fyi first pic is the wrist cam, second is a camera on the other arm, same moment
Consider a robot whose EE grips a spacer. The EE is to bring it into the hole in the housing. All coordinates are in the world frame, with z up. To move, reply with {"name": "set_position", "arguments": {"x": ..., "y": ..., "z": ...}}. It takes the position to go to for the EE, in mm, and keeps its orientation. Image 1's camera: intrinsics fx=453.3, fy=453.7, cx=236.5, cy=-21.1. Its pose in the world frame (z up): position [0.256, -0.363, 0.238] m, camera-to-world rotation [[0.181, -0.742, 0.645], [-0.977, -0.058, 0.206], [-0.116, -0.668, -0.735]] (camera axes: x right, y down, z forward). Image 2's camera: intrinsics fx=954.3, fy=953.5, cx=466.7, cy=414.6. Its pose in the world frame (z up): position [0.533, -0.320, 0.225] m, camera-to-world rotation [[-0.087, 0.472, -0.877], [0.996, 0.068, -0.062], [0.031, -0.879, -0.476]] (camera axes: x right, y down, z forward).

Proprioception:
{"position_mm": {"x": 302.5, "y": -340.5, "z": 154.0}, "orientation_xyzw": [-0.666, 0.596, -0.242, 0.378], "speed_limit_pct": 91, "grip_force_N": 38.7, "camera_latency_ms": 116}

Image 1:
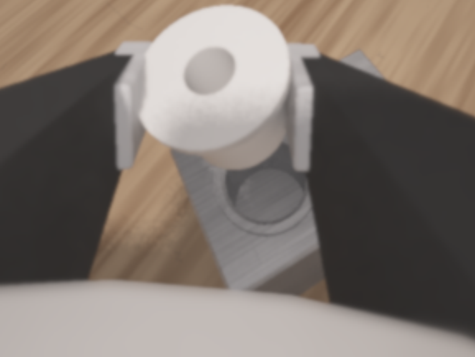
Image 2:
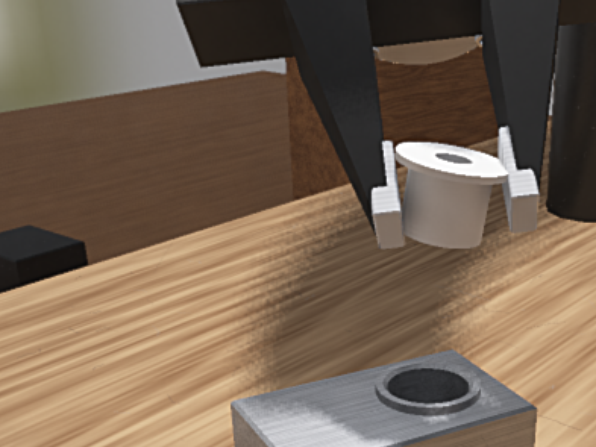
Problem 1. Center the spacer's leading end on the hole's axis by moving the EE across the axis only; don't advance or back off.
{"name": "set_position", "arguments": {"x": 305.1, "y": -342.7, "z": 154.0}}
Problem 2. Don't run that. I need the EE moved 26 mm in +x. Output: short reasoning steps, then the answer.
Now at {"x": 302.5, "y": -340.5, "z": 154.0}
Move by {"x": 26.0, "y": 0.0, "z": 0.0}
x: 302.5 + 26.0 = 328.5
y: -340.5 + 0.0 = -340.5
z: 154.0 + 0.0 = 154.0
=> {"name": "set_position", "arguments": {"x": 328.5, "y": -340.5, "z": 154.0}}
